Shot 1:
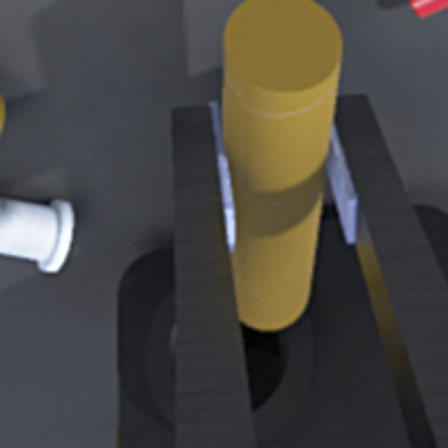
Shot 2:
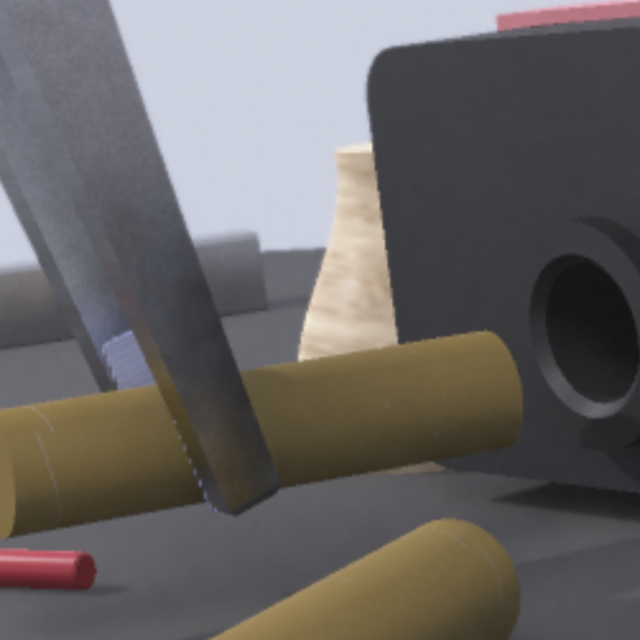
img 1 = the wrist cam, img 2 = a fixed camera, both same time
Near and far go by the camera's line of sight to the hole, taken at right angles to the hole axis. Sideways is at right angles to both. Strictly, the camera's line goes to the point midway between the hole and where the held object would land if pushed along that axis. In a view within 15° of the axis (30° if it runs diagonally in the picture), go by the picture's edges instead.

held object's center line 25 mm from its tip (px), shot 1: (270, 218)
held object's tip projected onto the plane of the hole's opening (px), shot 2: (544, 377)
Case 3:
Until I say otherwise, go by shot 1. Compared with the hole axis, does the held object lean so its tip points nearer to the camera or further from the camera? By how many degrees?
further, 4°
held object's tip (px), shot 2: (494, 389)
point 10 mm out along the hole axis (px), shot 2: (530, 347)
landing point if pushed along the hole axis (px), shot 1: (273, 303)
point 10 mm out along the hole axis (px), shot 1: (218, 326)
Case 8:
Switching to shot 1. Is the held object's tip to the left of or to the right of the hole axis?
right
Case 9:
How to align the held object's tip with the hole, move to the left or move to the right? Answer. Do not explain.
left
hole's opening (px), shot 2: (583, 335)
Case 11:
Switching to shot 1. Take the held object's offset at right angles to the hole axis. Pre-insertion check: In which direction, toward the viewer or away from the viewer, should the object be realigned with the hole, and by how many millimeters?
Toward the viewer, 3 mm
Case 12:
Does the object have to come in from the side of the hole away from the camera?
Yes
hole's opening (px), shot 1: (228, 347)
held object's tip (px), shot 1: (265, 282)
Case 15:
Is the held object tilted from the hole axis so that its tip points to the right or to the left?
left
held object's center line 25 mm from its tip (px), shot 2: (338, 416)
